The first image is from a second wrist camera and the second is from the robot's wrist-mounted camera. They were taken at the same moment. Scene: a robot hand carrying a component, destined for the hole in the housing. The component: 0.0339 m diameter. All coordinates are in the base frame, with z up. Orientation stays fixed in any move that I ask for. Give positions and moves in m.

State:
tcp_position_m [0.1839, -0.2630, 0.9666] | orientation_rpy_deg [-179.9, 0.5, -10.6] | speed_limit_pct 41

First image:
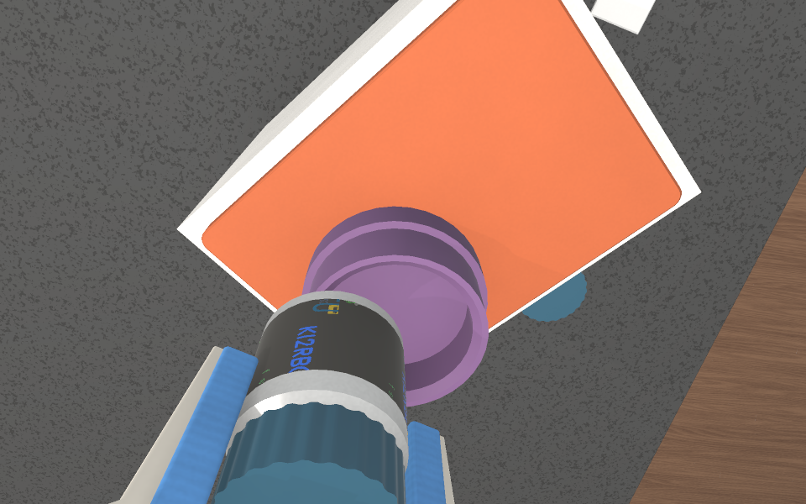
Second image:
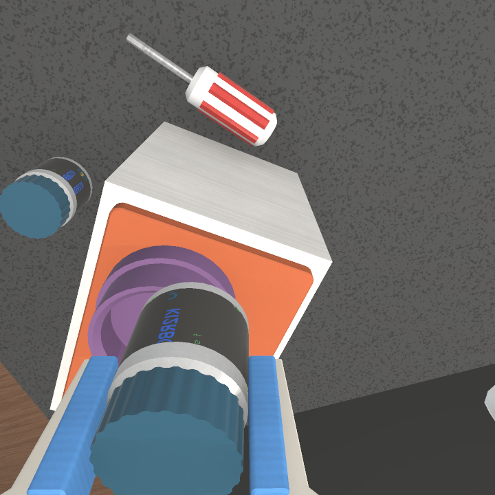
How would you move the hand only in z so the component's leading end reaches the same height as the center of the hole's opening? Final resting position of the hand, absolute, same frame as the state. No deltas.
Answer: [0.1839, -0.2630, 0.9662]
